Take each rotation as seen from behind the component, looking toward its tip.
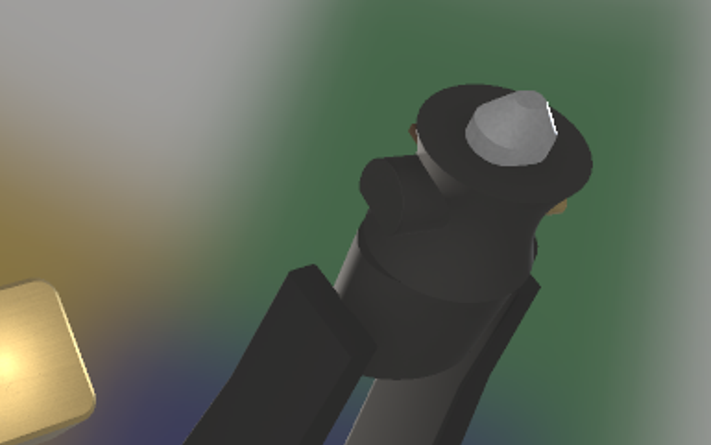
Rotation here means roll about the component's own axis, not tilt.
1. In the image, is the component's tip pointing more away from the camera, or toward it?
Toward
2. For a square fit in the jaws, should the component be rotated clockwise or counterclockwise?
Clockwise
